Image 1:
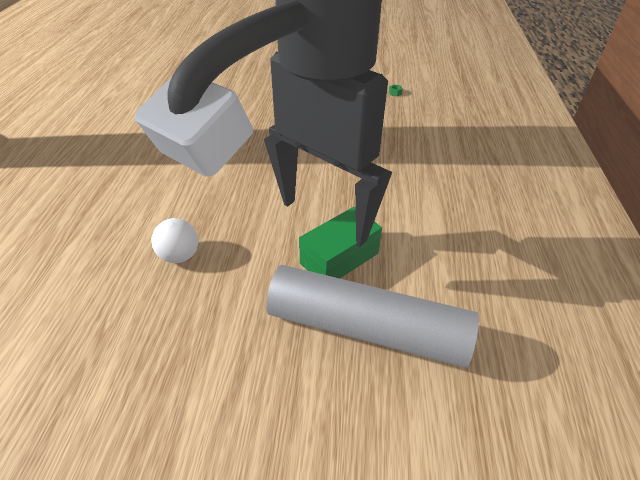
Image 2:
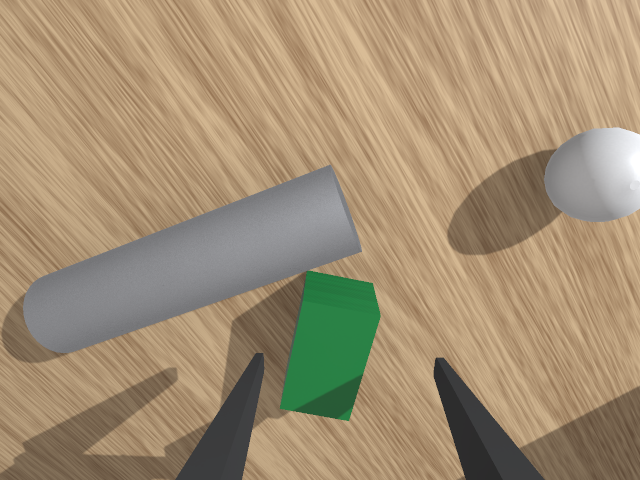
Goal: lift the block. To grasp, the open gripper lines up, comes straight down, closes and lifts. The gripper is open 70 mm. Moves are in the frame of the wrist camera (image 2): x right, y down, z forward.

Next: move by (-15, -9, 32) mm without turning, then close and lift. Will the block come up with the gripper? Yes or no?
Yes

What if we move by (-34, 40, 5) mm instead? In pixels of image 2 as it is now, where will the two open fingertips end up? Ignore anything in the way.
(186, 451) and (350, 456)
